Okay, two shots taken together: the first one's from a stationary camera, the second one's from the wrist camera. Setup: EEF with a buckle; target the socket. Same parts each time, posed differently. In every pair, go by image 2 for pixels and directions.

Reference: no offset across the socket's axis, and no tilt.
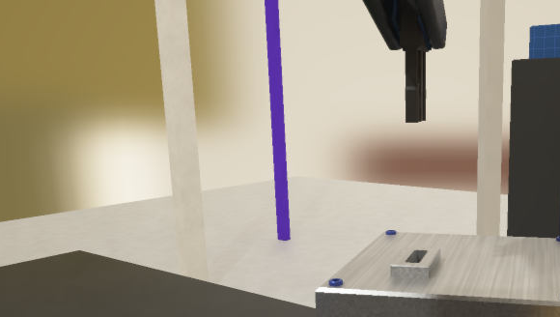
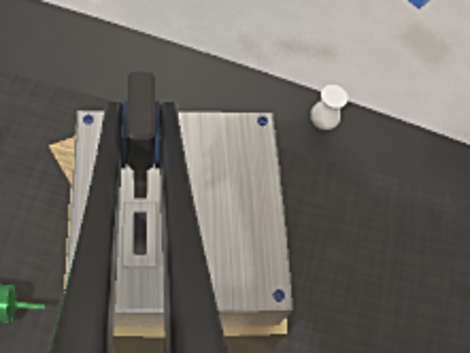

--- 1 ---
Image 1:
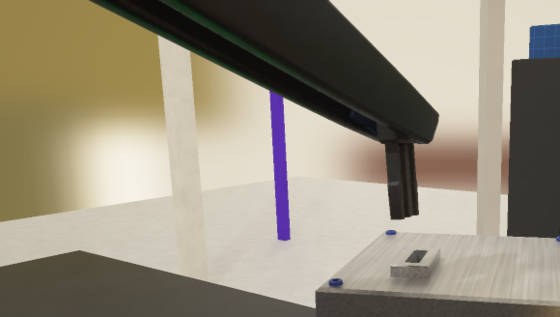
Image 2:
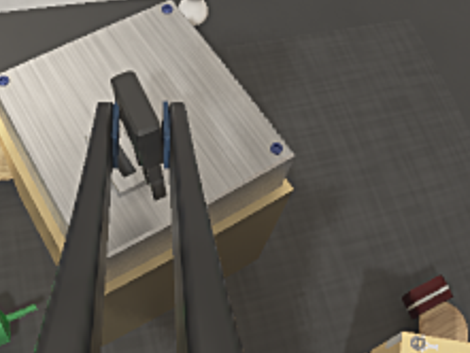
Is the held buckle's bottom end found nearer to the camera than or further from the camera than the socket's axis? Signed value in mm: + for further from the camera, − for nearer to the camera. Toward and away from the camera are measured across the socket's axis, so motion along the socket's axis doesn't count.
-19.2

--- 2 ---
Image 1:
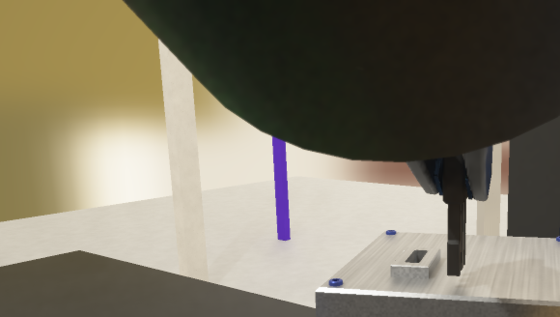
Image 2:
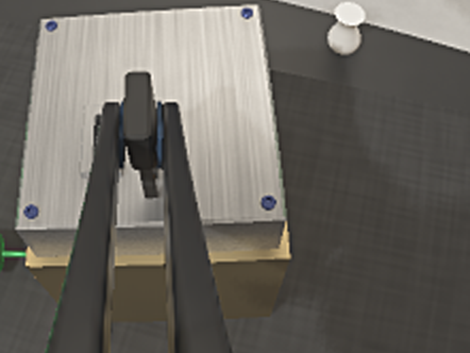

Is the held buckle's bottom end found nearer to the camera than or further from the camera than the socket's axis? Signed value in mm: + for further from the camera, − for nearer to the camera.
-19.4

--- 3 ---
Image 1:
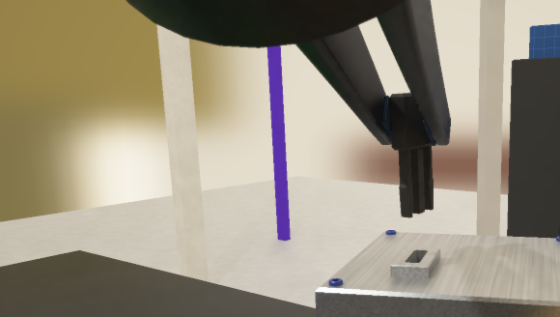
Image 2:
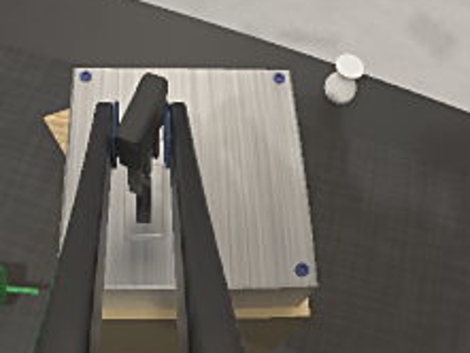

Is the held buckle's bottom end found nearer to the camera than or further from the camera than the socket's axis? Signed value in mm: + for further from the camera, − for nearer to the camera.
+1.7

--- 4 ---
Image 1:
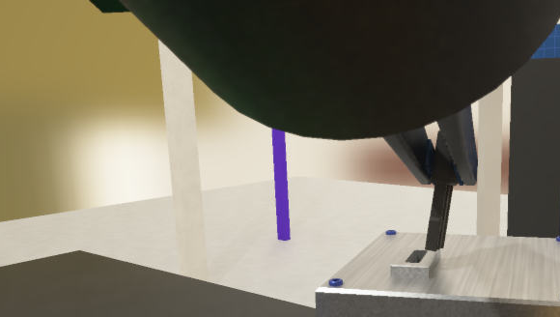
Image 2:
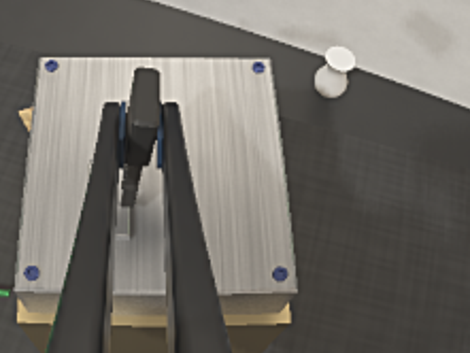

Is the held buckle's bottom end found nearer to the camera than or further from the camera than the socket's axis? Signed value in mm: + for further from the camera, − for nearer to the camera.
+1.7
